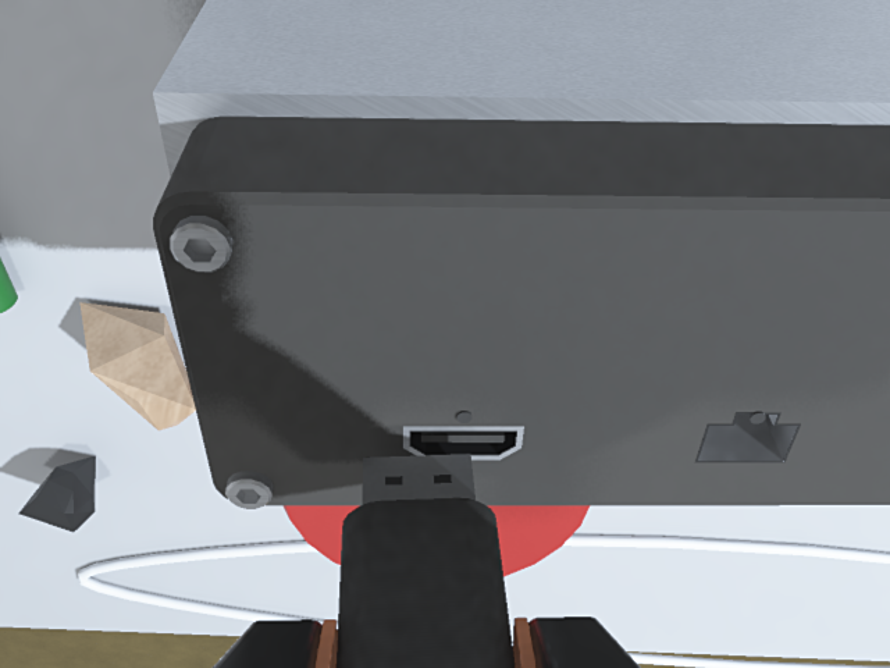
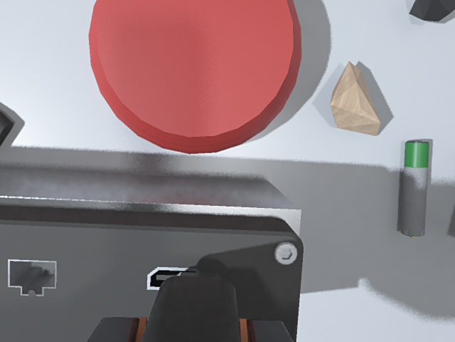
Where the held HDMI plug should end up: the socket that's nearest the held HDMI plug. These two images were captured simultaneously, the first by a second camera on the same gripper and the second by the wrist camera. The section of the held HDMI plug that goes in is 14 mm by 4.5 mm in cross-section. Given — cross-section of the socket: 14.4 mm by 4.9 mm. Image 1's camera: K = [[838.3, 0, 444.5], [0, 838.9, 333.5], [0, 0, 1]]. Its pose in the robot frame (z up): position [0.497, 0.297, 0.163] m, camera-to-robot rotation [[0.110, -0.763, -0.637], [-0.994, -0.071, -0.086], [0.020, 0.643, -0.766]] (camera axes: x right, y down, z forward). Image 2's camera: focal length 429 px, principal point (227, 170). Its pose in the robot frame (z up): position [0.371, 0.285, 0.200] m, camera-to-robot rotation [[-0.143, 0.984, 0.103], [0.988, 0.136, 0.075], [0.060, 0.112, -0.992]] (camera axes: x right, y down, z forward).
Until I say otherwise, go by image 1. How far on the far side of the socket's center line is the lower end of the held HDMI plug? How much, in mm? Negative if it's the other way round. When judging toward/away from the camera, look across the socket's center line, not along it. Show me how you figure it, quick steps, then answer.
Image 1: tip at (417, 465), socket at (462, 443)
Image 2: tip at (199, 280), socket at (176, 279)
Let g be the gap along the axis, d the offset away from image 1's camera, and s the offset to the right in image 1
s ≈ -6.1 mm
In image 1 it looks 2.7 mm out along the axis: 0.74 g + 0.68 d + 0.02 s = 2.7
In image 2 it looks -0.4 mm out along the axis: 0.35 g - 0.93 d + 0.13 s = -0.4
Solving: g = 3.1 mm, d = 0.8 mm
=> 0.8
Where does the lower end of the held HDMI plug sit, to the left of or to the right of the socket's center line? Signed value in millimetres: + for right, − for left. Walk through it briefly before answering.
Tip at (417, 465), socket at (462, 443)
Gap along the axis ≈ 3.2 mm
Pushed straight in, it lands at (417, 448)
Its miss has a component of 45.5 px left
Scale that way ≈ 7.43 px/mm
Offset = 45.5 / 7.43 = 6.1 mm
=> -6.1
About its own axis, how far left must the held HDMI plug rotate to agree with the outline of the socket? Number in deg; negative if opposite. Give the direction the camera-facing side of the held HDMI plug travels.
-1
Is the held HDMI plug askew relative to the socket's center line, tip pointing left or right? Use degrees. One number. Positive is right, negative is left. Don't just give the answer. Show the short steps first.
Tip at (417, 465)
20 mm back along its center line: (422, 600)
If it were straight, that would be at (416, 600)
The difference has a component of 6.6 px right
At about 8.79 px/mm, that's 6.6 / 8.79 = 0.8 mm
Its back end leans asin(0.8 / 20) = 2° that way, so its tip points left
=> -2
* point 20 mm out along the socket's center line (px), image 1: (469, 571)
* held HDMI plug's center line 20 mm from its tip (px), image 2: (195, 313)
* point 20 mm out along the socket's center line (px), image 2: (171, 310)
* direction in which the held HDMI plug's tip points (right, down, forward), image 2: [-0.02, -0.11, 0.99]
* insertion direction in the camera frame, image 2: [-0.06, -0.11, 0.99]
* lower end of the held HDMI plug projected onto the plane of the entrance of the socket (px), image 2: (199, 276)
